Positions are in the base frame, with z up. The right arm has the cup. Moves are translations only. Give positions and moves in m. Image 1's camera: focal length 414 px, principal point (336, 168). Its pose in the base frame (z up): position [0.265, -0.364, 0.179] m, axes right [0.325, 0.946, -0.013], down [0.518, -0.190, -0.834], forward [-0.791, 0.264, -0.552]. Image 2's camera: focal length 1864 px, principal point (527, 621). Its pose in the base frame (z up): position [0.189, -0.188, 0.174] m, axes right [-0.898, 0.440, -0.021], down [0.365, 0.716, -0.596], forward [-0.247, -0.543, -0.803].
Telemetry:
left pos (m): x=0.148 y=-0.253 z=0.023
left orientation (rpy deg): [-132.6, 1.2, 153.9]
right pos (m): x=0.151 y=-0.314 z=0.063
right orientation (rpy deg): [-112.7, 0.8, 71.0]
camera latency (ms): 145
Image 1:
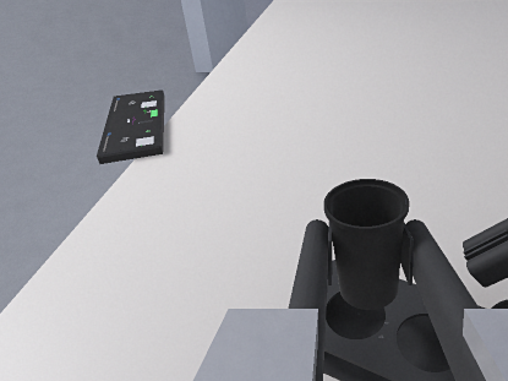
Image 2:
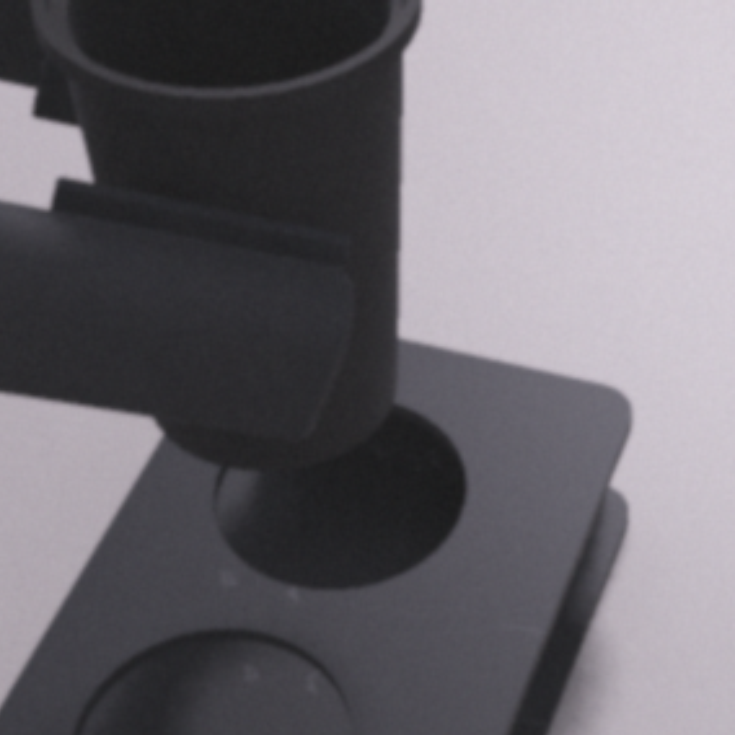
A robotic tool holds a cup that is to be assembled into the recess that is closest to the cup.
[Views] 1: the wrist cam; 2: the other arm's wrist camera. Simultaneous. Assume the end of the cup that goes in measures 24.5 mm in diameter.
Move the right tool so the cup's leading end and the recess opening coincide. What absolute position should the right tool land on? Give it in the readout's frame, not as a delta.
x=0.145 y=-0.317 z=0.040
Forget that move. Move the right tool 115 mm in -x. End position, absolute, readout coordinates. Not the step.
x=0.036 y=-0.314 z=0.063
